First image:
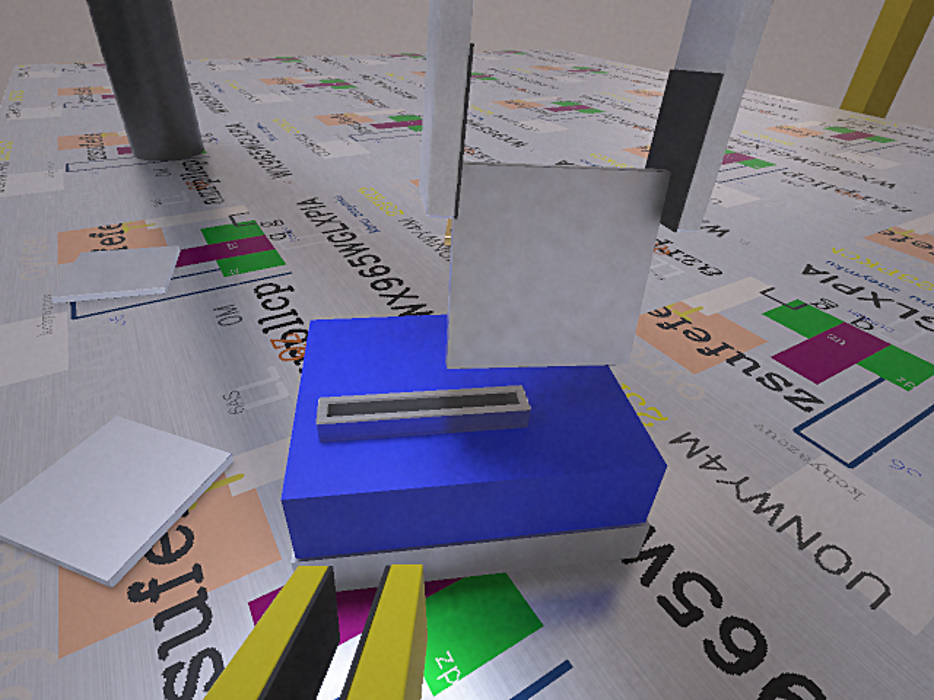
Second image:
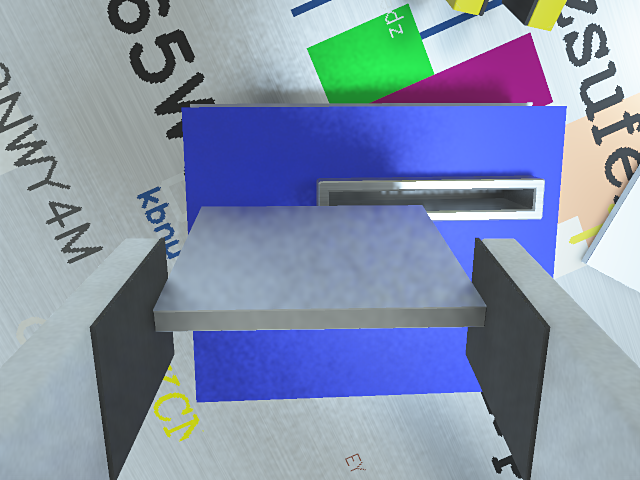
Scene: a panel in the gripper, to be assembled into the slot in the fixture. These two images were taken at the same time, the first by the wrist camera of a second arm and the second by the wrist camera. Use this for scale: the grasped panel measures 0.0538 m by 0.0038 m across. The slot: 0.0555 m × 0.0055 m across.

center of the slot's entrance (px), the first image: (425, 402)
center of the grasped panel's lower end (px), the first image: (538, 364)
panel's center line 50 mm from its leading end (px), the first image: (562, 186)
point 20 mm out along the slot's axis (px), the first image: (424, 347)
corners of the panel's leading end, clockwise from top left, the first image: (445, 363), (623, 358), (628, 364), (447, 369)
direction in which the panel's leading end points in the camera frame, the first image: [-0.06, 0.89, 0.45]
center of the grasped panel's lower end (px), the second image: (312, 213)
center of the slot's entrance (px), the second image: (432, 201)
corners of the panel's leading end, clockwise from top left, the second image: (201, 206), (422, 204), (421, 219), (202, 221)
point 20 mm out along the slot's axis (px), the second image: (454, 213)
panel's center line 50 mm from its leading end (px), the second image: (320, 306)
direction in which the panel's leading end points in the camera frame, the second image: [-0.04, -0.36, 0.93]
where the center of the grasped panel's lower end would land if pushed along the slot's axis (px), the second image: (309, 205)
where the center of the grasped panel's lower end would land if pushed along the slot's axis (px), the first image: (533, 394)
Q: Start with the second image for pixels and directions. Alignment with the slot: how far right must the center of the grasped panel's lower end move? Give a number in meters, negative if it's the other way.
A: 0.033
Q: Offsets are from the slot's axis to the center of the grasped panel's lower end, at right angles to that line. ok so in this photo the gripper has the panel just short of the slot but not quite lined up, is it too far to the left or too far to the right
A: too far to the left
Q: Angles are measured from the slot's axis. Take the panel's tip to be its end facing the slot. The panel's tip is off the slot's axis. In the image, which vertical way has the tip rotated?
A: Up
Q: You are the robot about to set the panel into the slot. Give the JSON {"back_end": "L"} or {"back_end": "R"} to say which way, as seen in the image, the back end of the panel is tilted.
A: {"back_end": "L"}
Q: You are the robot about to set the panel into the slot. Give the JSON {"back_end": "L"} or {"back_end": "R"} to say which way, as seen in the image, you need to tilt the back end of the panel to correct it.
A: {"back_end": "R"}
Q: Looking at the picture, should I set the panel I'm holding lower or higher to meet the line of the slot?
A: higher
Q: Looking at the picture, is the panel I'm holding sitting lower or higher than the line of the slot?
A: lower
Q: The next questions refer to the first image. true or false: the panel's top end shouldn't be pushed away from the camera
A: true
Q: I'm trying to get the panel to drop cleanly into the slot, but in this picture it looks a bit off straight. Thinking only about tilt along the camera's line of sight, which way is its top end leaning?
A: Away from the camera
